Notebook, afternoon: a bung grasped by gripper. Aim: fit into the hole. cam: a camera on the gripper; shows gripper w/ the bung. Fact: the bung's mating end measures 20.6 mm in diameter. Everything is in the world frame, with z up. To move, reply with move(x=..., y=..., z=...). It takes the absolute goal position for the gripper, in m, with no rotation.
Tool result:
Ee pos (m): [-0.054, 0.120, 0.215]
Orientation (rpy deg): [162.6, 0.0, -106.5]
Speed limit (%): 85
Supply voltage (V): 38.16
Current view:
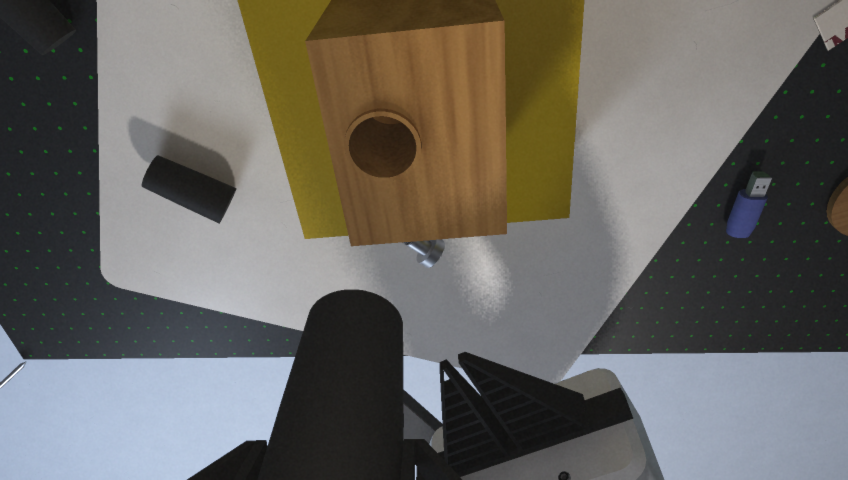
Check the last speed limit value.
85%

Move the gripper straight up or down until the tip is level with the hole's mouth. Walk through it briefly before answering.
Now at [-0.054, 0.120, 0.215]
Move by [0.000, 0.000, -0.078]
x: -0.054 + 0.000 = -0.054
y: 0.120 + 0.000 = 0.120
z: 0.215 - 0.078 = 0.137
Final answer: move(x=-0.054, y=0.120, z=0.137)

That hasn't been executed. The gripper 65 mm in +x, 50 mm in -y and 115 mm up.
move(x=0.011, y=0.070, z=0.330)
